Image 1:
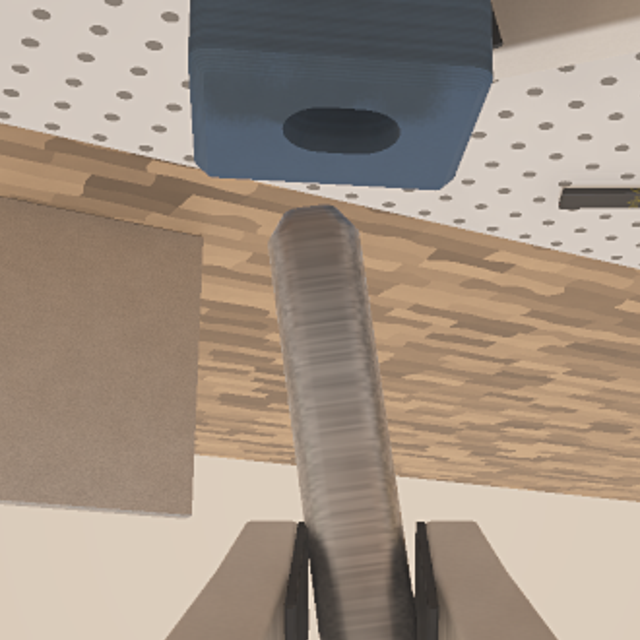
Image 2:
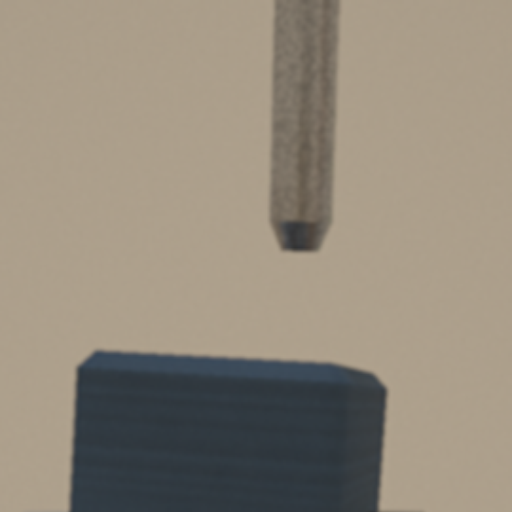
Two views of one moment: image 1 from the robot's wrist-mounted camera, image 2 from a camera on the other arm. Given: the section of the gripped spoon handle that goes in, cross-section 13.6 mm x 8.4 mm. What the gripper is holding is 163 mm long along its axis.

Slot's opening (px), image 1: (341, 131)
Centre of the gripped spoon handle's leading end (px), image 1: (310, 213)
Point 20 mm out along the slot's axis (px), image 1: (341, 252)
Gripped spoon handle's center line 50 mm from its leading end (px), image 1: (356, 547)
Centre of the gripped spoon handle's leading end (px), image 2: (300, 251)
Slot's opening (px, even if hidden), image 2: (258, 363)
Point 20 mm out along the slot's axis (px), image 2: (268, 215)
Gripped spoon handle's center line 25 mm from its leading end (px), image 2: (305, 62)
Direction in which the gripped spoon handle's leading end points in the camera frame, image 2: [-0.01, 0.98, 0.21]
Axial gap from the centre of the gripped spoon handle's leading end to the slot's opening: 15.9 mm
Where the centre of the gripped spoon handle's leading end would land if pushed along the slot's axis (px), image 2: (292, 365)
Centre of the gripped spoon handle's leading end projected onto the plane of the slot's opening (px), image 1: (311, 116)
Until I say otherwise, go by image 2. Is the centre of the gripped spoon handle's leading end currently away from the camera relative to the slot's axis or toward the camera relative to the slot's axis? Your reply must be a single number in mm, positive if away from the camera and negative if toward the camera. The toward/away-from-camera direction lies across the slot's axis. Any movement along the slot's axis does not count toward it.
4.0
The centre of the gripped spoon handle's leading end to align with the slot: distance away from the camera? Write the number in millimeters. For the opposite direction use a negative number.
-4.0
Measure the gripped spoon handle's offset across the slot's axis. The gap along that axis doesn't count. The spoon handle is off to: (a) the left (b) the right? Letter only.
b
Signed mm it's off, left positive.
-4.8 mm
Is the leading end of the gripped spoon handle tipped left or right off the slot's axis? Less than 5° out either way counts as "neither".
neither
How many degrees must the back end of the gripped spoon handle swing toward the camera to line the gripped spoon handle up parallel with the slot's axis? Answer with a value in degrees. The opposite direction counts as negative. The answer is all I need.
-8
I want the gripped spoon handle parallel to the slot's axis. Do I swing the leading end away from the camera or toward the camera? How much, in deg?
Toward, 8°
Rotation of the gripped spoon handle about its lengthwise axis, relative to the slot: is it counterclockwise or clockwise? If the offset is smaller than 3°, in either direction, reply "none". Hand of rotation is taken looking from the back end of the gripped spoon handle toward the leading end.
Counterclockwise
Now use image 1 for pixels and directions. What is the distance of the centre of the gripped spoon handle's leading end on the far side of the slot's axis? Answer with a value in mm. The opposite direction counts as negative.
-4.2
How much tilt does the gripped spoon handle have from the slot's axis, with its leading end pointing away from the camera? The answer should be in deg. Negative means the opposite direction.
-1
